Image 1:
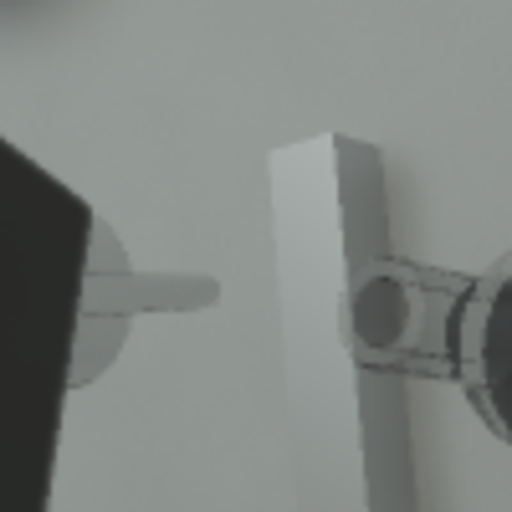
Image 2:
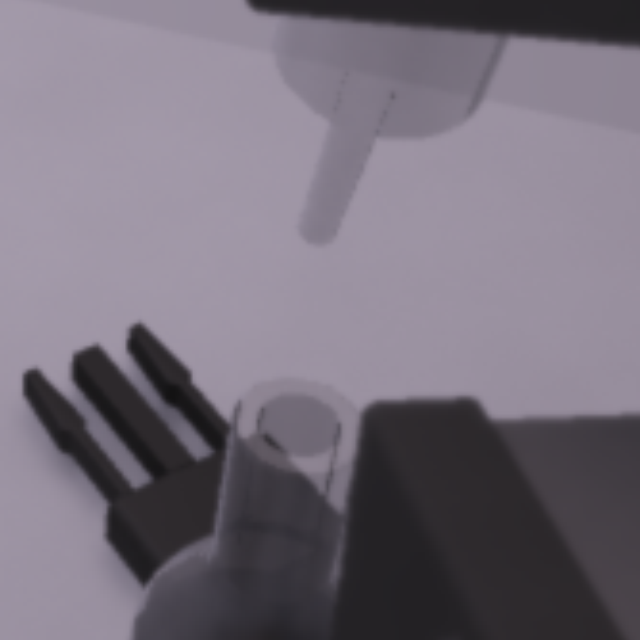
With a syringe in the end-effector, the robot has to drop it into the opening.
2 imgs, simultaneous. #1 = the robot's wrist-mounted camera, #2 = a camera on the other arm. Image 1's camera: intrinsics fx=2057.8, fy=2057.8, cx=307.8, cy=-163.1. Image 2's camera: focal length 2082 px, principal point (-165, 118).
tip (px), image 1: (207, 291)
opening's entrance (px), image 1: (380, 312)
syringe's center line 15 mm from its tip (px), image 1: (98, 295)
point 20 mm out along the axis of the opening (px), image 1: (250, 287)
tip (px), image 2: (316, 230)
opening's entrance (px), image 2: (299, 424)
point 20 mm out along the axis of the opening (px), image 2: (330, 257)
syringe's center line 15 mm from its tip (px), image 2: (364, 100)
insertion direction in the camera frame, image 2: [0.03, 0.74, 0.67]
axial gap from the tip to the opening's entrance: 24 mm
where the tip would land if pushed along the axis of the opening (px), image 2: (280, 432)
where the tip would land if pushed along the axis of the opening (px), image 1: (365, 320)
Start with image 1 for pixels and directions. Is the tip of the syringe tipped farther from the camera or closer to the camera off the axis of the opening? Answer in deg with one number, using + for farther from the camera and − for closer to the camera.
5
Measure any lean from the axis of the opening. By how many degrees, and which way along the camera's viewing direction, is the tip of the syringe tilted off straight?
5° away from the camera
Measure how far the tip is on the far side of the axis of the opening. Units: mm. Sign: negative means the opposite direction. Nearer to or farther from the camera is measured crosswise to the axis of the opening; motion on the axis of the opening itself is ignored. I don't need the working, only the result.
2
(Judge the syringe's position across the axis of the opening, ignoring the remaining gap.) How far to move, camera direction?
2 mm toward the camera.
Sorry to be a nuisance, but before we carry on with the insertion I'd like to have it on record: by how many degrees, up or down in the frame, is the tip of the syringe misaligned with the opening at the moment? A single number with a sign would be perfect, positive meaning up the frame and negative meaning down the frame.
+7°
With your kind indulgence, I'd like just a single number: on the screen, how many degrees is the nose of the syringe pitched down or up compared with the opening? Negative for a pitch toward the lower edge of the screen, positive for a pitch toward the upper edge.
+7°
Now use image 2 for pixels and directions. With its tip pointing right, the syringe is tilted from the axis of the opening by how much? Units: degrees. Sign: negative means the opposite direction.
-6
